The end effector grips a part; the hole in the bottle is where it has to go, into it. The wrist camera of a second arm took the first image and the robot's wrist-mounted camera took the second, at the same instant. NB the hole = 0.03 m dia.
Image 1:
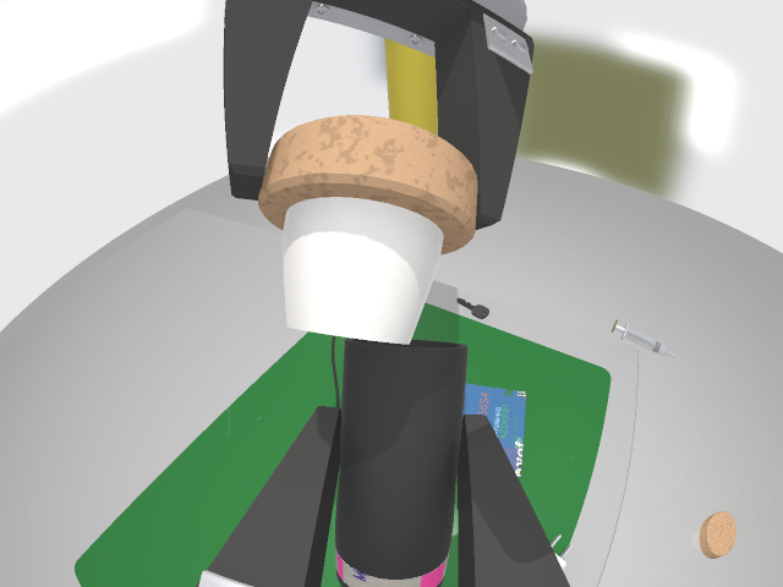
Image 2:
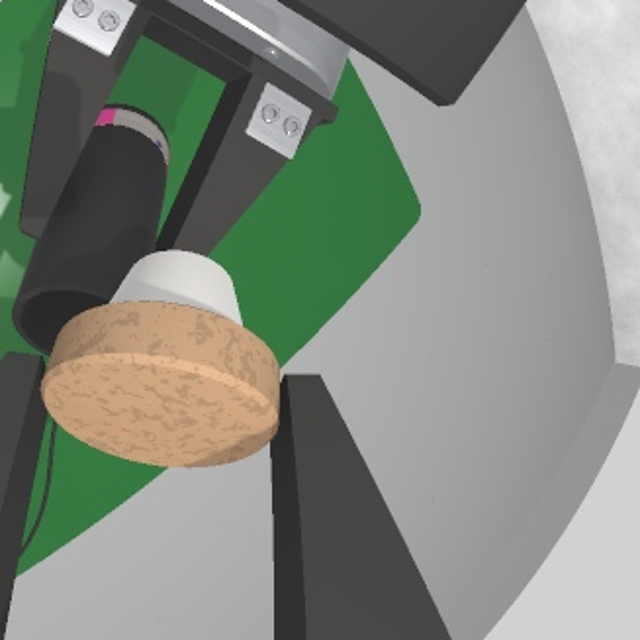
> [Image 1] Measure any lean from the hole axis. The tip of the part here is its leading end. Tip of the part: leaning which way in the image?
Left

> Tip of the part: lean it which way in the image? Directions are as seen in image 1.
Right

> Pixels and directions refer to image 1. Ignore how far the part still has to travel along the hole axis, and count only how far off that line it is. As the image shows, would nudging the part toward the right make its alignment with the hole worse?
No

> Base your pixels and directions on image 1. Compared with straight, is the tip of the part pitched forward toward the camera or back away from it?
The tip is pitched forward toward the camera.

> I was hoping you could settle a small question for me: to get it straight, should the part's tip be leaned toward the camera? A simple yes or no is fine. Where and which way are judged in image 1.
No

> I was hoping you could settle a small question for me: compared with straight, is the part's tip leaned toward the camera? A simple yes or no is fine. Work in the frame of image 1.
Yes

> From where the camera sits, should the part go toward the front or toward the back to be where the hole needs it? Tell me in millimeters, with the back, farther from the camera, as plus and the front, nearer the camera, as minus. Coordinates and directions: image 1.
+30 mm

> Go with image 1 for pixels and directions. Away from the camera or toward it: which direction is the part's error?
Toward the camera.

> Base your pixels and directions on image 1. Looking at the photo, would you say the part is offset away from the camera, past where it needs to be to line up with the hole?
No
